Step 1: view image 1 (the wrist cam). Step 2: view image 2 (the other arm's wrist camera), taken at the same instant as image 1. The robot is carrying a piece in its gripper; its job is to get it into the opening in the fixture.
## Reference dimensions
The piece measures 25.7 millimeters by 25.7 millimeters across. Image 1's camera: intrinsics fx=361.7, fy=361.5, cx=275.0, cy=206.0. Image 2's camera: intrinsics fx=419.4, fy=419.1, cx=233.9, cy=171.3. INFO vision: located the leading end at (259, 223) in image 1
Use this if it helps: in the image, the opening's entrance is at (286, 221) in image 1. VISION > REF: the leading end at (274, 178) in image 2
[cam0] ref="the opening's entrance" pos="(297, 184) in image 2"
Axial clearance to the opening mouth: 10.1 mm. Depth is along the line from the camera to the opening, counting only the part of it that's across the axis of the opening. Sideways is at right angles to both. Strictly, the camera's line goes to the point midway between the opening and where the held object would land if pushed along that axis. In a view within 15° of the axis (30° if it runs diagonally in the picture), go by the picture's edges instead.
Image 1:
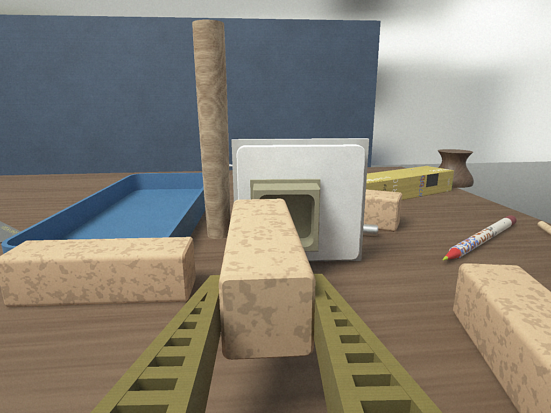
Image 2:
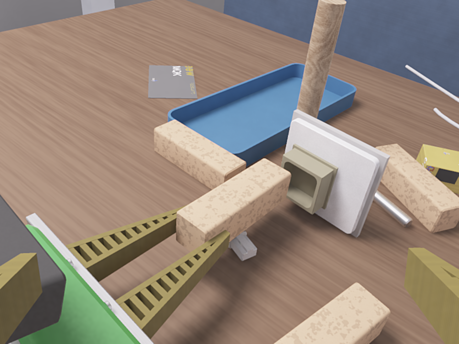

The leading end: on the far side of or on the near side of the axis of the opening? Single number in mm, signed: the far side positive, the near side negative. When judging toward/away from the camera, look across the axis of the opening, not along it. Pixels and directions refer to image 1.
-2.8

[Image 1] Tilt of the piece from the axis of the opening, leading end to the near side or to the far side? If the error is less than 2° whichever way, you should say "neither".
neither

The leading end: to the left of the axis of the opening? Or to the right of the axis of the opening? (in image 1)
Left

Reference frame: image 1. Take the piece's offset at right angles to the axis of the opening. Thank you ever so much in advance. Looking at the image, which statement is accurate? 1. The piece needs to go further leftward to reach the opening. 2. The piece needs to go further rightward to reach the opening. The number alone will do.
2

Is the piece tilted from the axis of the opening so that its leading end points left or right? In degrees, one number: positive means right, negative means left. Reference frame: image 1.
-3

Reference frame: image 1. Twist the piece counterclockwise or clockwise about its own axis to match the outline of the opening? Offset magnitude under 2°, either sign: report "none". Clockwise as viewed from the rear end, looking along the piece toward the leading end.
none
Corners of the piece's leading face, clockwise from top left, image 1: (235, 201), (283, 200), (283, 245), (236, 246)
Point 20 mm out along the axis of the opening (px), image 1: (288, 234)
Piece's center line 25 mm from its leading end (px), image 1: (261, 240)
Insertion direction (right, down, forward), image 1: [-0.02, -0.27, 0.96]
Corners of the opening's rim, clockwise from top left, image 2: (285, 159), (318, 179), (309, 210), (278, 190)
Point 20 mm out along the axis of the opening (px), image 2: (280, 196)
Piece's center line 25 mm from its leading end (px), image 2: (253, 193)
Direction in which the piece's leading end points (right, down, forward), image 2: [0.65, -0.39, 0.65]
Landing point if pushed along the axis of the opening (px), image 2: (283, 173)
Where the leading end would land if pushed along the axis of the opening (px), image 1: (260, 217)
